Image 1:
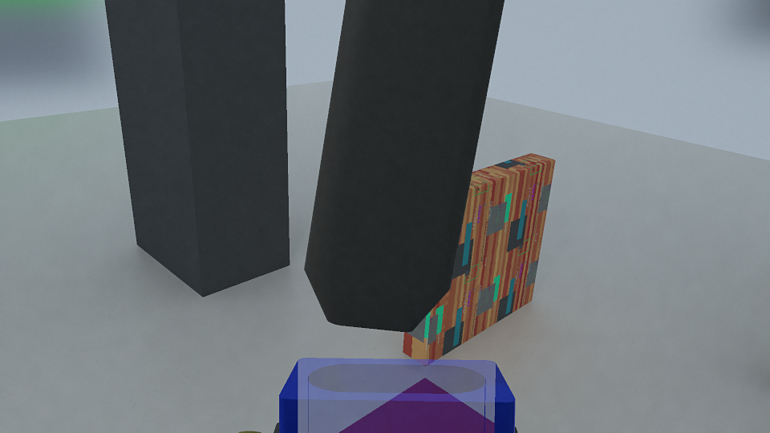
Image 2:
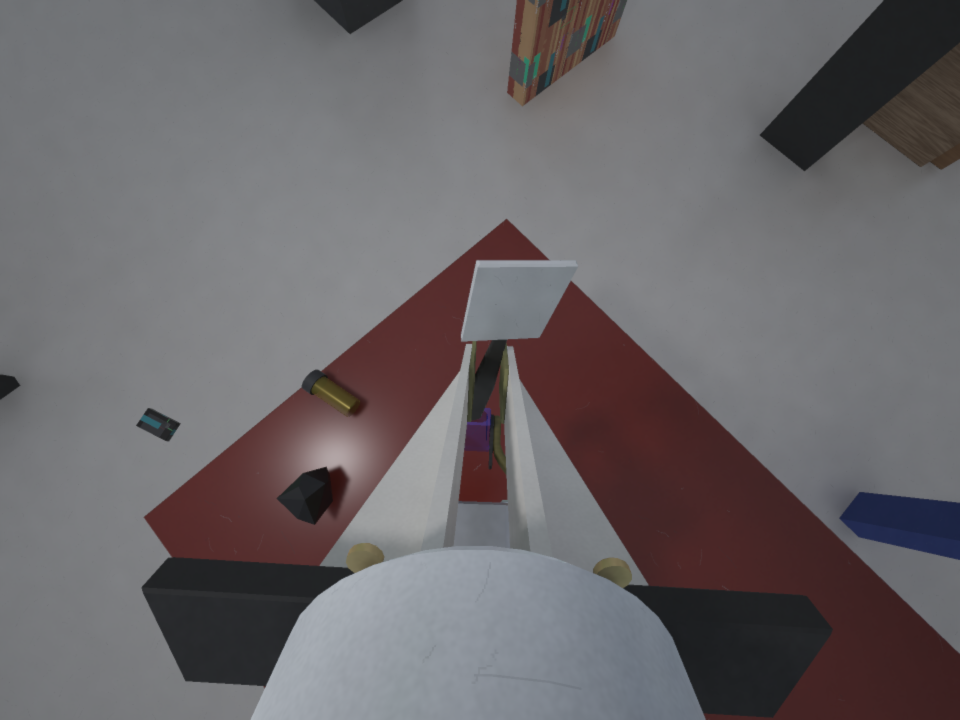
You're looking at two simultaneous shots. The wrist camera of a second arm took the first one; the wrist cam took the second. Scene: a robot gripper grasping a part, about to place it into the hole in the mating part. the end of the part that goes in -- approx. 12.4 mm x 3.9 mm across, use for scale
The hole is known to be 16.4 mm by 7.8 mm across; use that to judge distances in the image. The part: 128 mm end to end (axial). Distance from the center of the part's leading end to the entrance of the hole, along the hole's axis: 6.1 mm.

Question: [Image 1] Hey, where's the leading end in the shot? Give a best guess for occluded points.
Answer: (370, 324)

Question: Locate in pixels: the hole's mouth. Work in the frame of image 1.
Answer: (396, 377)

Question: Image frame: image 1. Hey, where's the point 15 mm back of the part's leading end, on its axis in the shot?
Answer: (401, 147)

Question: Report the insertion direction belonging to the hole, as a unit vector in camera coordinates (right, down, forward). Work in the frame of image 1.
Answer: [-0.01, 1.00, 0.06]

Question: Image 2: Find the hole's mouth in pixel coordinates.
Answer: (474, 416)

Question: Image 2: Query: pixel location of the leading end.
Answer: (469, 418)

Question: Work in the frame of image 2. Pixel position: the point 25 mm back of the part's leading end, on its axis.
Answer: (475, 402)

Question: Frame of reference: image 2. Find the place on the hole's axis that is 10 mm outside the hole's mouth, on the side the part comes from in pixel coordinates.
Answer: (473, 408)

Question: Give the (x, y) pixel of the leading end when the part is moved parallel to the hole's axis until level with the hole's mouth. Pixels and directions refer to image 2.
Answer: (469, 423)

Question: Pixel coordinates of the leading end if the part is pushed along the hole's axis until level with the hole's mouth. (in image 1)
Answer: (370, 395)

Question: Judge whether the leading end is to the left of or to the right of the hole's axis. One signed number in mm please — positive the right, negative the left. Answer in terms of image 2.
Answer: -2.7

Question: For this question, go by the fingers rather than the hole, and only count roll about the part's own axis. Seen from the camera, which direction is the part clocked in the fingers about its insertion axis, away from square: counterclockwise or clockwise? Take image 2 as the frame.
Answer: counterclockwise

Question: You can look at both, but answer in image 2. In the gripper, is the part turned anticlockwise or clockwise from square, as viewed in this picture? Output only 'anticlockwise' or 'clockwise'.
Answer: anticlockwise

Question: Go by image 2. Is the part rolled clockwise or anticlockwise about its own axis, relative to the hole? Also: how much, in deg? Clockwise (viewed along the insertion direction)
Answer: 12° anticlockwise

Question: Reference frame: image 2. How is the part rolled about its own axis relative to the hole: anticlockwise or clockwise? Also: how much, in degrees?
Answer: 12° anticlockwise

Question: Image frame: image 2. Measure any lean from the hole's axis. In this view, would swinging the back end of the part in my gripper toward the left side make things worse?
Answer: No

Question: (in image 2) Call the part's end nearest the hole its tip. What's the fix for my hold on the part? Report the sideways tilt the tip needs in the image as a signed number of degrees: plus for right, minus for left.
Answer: 9°

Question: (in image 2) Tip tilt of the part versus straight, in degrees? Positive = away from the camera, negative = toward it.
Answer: +4°

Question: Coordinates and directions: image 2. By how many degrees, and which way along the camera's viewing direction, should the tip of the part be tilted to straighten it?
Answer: 4° toward the camera

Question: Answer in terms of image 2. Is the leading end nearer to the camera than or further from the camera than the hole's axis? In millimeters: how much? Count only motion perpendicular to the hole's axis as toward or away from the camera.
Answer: 4.3 mm nearer

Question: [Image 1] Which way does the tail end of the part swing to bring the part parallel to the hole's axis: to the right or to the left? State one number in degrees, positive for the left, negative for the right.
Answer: 9

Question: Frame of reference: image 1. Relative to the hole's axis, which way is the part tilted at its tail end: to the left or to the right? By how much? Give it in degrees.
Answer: 9° right
